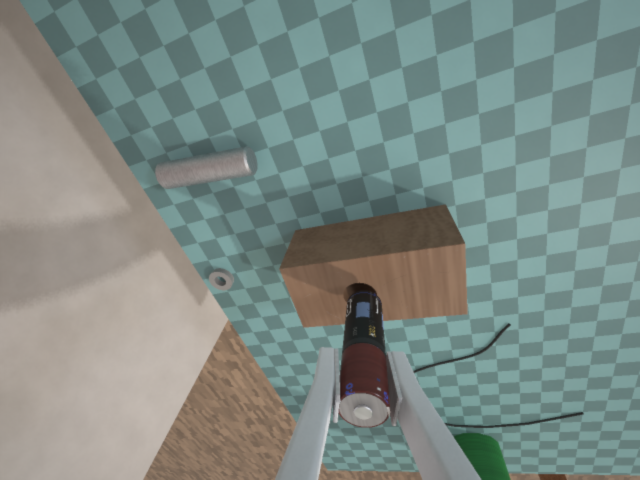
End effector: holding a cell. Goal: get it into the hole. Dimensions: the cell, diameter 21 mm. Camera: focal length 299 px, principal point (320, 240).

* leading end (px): (364, 304)
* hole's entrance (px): (360, 295)
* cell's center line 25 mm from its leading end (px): (363, 332)
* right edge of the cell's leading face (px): (381, 305)
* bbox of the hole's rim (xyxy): [343, 282, 377, 308]
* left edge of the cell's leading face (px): (346, 303)
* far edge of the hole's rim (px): (359, 308)
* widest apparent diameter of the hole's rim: 34 px
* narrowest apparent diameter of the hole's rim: 25 px
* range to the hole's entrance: 19.9 cm
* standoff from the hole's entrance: 12.3 mm
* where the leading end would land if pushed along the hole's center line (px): (364, 291)

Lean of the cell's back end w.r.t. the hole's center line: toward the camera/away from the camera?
toward

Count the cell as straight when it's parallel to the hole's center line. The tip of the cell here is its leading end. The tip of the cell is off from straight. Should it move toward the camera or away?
toward

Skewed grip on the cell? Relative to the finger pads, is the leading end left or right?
right

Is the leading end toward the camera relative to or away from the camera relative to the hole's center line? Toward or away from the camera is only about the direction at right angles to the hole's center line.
toward

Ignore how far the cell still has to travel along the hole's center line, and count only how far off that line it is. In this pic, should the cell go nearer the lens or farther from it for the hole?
Farther

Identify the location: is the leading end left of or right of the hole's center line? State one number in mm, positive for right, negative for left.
2.8
